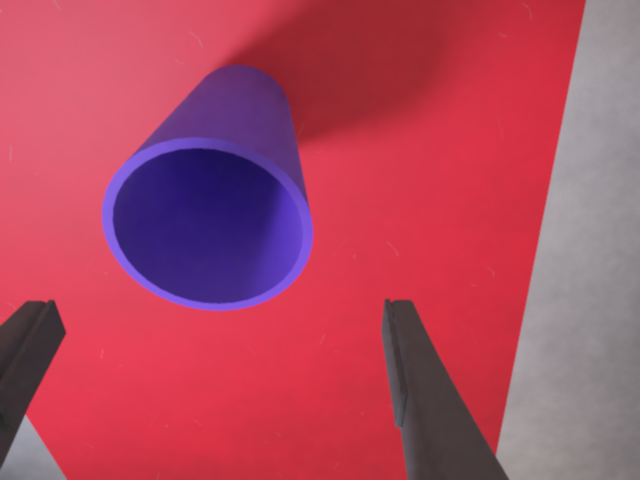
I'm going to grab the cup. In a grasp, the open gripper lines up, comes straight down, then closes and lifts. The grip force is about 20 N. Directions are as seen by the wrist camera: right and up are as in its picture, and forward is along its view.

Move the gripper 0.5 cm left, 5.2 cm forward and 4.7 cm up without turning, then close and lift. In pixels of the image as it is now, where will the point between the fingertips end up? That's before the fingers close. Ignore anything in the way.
[233, 178]

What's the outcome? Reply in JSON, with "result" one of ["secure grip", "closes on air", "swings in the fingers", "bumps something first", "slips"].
{"result": "secure grip"}

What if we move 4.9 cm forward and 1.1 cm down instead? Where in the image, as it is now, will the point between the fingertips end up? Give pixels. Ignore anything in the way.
[245, 326]

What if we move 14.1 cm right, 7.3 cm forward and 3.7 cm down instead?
[576, 376]
